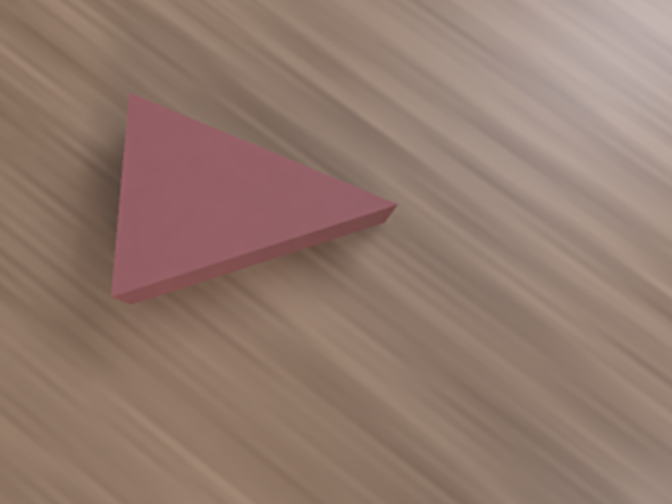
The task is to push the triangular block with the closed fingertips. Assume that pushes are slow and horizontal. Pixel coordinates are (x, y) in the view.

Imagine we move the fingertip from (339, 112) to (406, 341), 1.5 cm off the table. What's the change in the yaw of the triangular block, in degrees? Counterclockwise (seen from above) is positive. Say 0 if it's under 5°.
-29
